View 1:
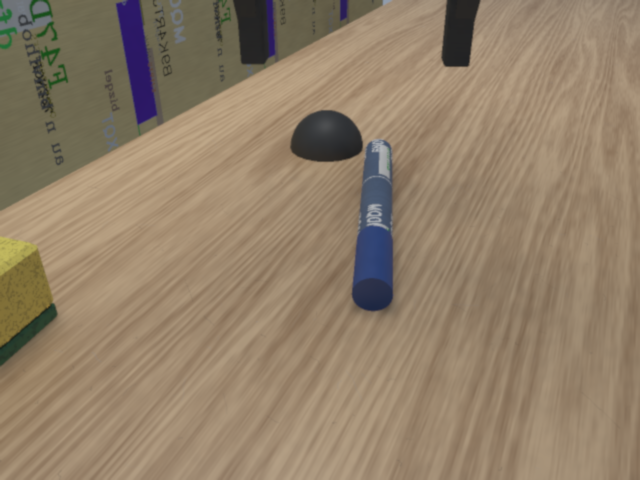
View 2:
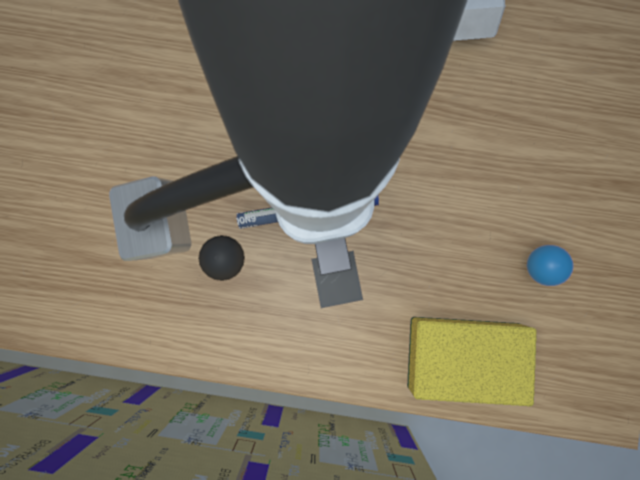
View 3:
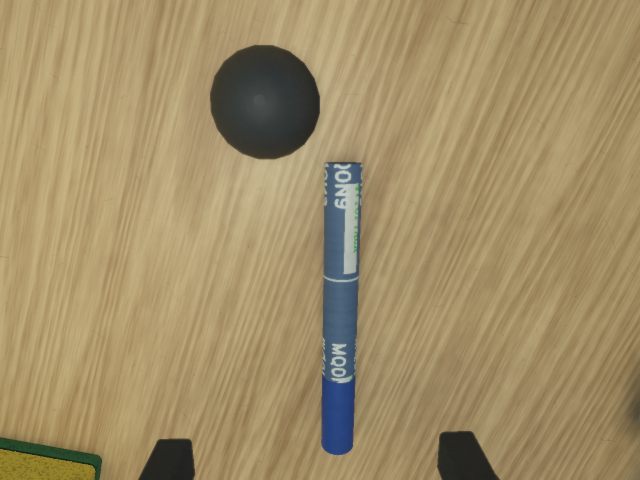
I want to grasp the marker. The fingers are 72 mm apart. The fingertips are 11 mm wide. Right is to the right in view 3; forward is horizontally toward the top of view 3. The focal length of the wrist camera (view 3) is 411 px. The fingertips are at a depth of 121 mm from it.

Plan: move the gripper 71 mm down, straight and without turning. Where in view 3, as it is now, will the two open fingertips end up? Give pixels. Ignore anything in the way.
(236, 339) and (392, 336)

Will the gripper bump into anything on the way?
No
